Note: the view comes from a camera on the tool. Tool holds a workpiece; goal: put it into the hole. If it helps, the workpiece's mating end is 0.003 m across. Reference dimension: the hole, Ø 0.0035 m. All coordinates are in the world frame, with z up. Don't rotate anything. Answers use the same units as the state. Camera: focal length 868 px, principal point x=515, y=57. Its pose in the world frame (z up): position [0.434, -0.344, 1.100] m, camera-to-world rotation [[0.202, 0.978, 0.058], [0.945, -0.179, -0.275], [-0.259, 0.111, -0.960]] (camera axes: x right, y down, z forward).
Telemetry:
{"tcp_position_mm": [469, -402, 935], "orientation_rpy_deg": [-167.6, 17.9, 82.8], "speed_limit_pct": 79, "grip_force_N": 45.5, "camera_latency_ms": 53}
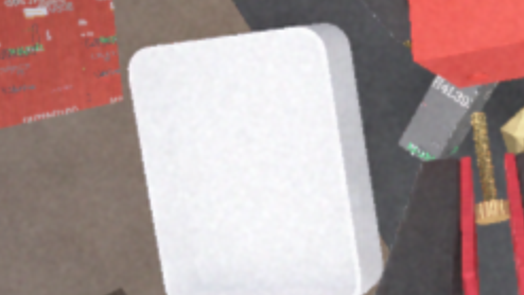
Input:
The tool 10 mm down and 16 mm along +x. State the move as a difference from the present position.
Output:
[16, 0, -10]
